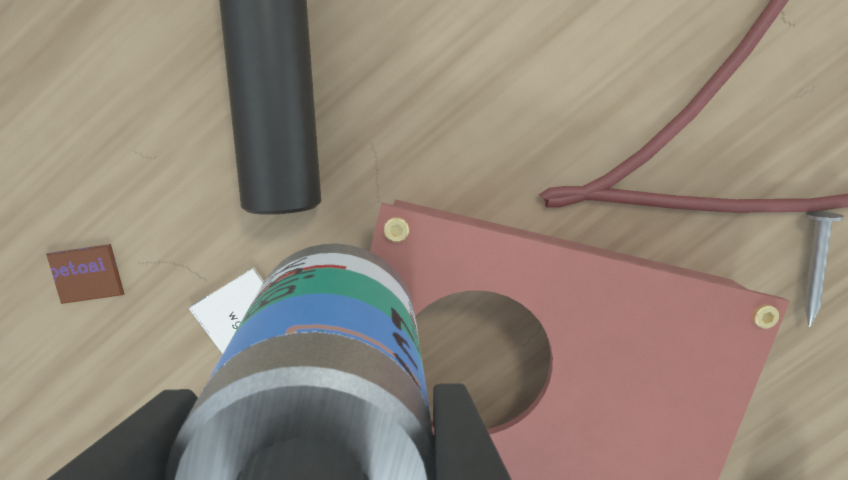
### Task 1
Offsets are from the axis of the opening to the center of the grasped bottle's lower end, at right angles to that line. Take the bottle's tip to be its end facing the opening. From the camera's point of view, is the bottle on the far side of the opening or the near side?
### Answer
The near side
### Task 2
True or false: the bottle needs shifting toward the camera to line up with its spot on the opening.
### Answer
False
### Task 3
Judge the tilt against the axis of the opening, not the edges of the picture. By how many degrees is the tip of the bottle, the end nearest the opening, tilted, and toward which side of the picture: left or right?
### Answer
3° to the left
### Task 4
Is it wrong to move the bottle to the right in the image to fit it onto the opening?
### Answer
No
